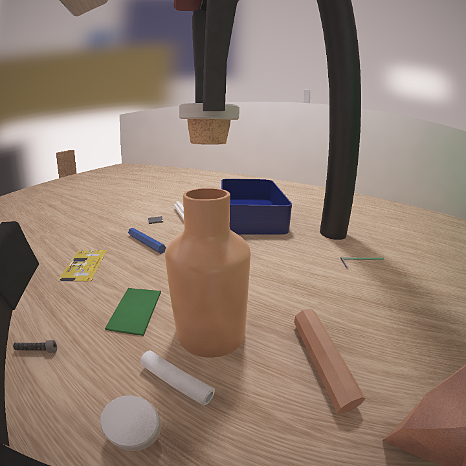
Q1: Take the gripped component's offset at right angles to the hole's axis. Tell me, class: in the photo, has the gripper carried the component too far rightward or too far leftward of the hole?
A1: It has carried it too far rightward.
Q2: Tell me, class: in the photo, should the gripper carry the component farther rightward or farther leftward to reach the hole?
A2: It should carry it farther leftward.
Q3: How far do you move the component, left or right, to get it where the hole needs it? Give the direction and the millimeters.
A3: 1.4 mm left
